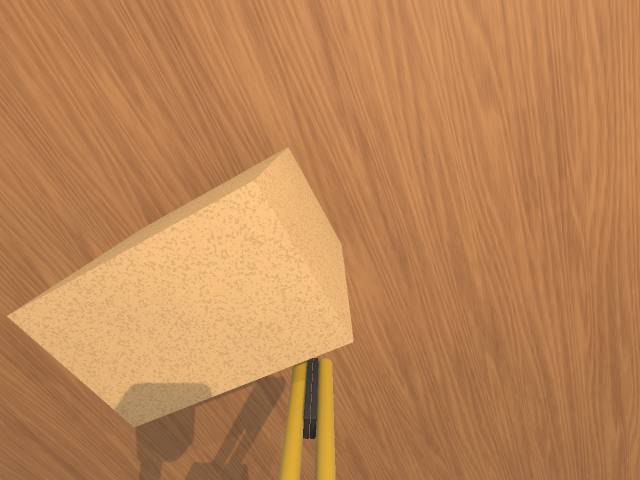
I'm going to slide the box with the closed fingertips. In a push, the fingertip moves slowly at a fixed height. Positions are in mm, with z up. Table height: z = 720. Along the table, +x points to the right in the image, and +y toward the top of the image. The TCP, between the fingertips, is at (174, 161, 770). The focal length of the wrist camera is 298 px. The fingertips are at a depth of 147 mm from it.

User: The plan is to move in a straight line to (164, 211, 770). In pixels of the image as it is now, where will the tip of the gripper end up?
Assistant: (288, 279)

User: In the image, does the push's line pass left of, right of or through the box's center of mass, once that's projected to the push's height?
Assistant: Right of it

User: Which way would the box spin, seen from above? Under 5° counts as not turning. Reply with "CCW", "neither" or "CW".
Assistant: CCW
